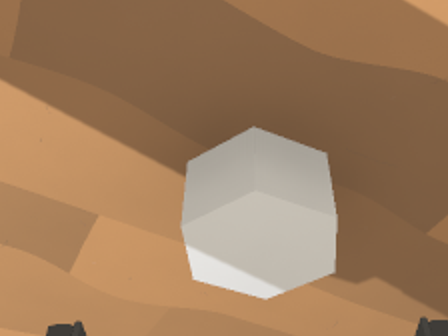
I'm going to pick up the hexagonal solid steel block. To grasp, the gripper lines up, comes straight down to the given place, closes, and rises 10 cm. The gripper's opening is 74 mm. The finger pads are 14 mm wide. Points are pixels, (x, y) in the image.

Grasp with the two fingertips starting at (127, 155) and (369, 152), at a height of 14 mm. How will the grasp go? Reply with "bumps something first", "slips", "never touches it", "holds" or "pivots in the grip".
slips
